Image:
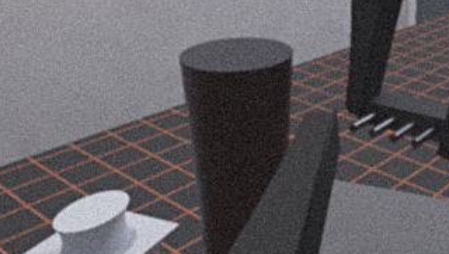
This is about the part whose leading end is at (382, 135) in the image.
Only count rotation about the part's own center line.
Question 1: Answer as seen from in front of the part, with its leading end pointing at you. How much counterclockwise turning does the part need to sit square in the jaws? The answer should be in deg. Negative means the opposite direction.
-10

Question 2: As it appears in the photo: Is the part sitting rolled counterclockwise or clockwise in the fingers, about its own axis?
Counterclockwise

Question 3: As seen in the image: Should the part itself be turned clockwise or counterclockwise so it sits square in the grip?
Clockwise

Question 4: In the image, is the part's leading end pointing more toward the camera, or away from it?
Toward

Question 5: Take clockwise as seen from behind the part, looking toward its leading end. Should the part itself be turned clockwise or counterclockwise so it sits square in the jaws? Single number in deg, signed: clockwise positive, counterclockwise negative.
-10
